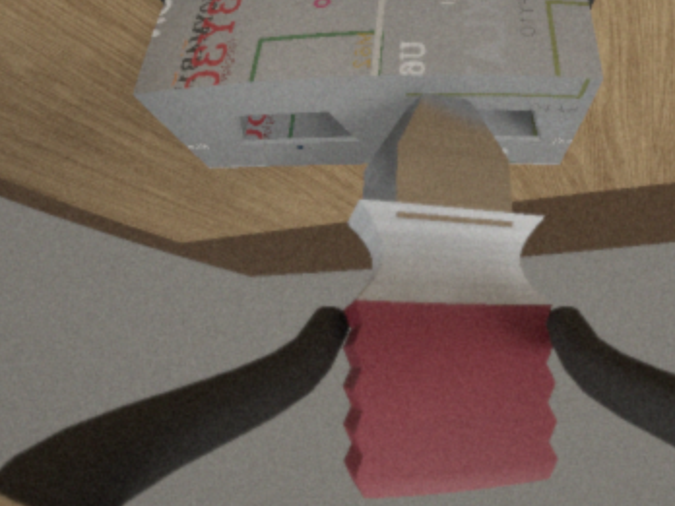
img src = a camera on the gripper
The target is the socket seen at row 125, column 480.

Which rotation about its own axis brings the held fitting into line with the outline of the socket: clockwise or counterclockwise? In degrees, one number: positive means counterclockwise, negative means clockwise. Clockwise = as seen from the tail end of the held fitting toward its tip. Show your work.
Across its tip, its midline runs from [413, 98] to [471, 107]
Matched to the socket, that would run from [412, 103] to [473, 102]
So it's rolled about 19° clockwise
=> +19
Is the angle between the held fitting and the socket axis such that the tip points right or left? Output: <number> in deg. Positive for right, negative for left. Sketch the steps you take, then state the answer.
Tip at [442, 103]
50 mm back along its center line: [446, 307]
If it were straight, that would be at [442, 307]
The difference has a component of 4.3 px right
At about 4.65 px/mm, that's 4.3 / 4.65 = 0.9 mm
Its tail end leans asin(0.9 / 50) = 1° that way, so its tip points left
=> -1
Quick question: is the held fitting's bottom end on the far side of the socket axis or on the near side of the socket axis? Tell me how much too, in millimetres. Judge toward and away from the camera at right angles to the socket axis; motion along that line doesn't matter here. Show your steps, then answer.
Tip at [442, 103], socket at [480, 125]
Gap along the axis ≈ 2.8 mm
Pushed straight in, it lands at [442, 93]
Its miss has a component of 32.6 px to the near side
Scale that way ≈ 1.86 px/mm
Offset = 32.6 / 1.86 = 17.5 mm
=> Near side, 17.5 mm
